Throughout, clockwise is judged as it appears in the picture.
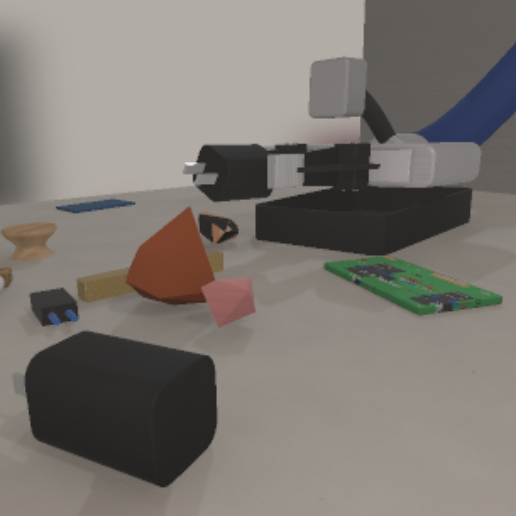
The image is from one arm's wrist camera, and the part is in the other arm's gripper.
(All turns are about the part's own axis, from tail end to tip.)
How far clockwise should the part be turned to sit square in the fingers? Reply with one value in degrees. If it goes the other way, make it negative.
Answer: -27

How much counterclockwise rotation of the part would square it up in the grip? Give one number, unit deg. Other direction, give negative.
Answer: 27
